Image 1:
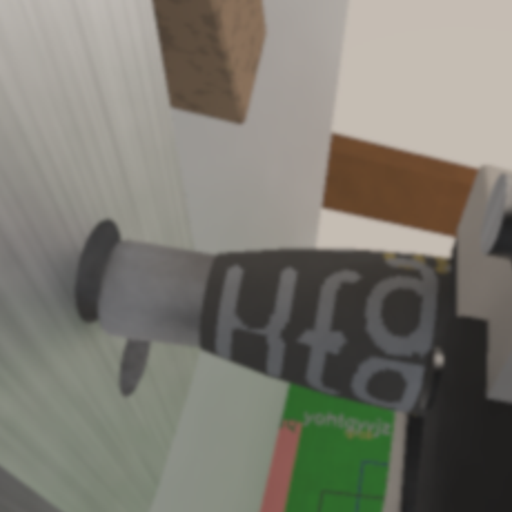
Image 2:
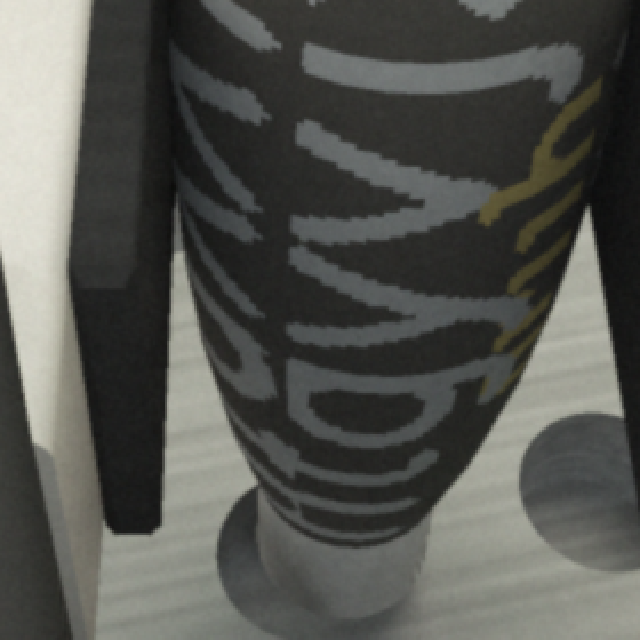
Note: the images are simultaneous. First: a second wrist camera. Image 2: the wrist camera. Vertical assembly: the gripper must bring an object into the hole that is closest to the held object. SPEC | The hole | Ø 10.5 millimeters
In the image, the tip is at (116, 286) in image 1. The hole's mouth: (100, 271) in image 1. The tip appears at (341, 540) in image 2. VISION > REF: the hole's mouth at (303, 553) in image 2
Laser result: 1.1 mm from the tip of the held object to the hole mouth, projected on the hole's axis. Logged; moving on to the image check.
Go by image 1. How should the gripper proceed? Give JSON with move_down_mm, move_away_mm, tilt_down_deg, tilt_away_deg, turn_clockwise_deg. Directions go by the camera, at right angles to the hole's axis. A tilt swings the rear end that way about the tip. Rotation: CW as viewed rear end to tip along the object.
{"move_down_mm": -1.3, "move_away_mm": -1.8, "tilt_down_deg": 2, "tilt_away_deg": -2, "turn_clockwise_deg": 0}
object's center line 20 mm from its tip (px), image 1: (315, 317)
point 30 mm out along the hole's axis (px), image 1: (399, 326)
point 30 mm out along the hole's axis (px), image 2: (318, 269)
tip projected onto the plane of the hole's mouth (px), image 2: (340, 548)
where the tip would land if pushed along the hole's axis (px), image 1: (105, 284)
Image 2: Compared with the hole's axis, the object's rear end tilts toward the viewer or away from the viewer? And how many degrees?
3° away
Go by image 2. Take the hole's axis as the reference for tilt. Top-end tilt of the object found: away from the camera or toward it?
The top end is tilted 3° away from the camera.
